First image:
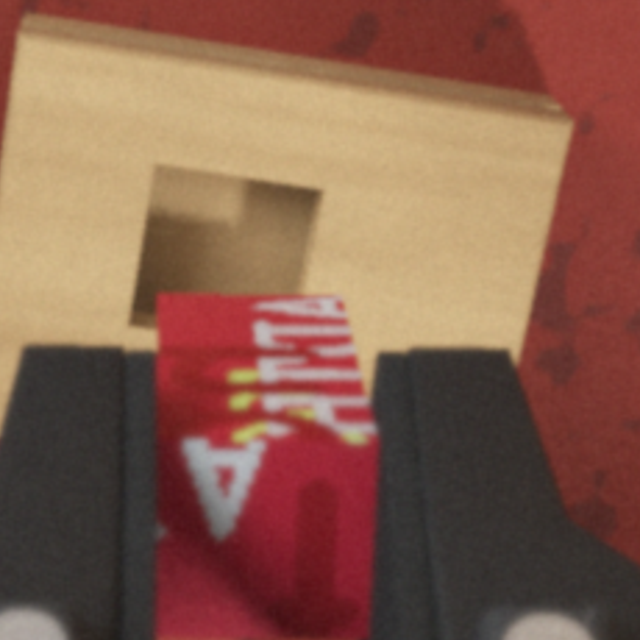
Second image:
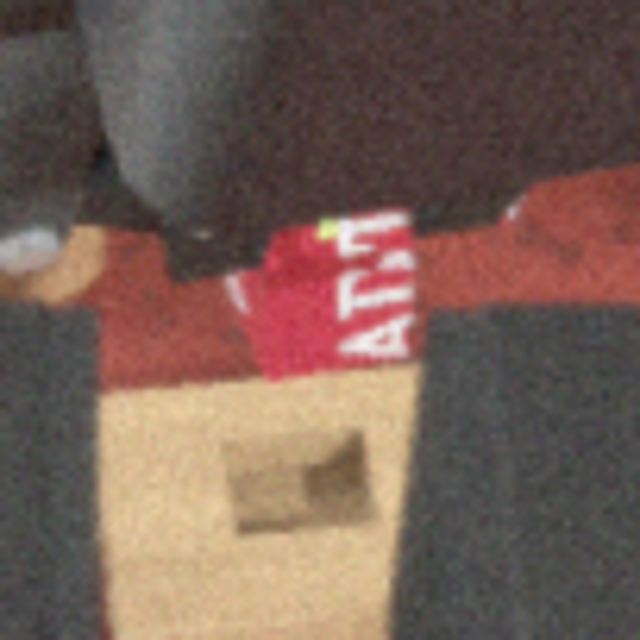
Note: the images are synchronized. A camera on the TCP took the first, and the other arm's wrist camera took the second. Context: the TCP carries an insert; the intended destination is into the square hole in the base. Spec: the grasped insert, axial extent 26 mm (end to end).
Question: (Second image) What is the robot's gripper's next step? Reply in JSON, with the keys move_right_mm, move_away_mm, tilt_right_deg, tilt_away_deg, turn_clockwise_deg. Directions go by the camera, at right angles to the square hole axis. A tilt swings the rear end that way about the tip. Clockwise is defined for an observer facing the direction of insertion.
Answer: {"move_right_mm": -1.7, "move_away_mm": 2.6, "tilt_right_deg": 0, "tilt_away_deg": 2, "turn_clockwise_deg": 9}
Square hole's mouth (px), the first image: (225, 258)
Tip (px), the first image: (247, 380)
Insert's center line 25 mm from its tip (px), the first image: (263, 532)
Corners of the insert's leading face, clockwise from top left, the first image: (157, 293), (342, 295), (334, 465), (155, 463)
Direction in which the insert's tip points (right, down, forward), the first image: [0.02, -0.37, 0.93]
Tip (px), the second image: (317, 322)
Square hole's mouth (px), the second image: (300, 480)
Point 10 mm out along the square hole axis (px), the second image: (299, 397)
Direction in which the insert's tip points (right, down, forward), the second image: [0.06, 0.72, 0.69]
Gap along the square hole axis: 2.1 cm
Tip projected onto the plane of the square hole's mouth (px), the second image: (319, 500)
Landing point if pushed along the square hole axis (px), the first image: (235, 296)
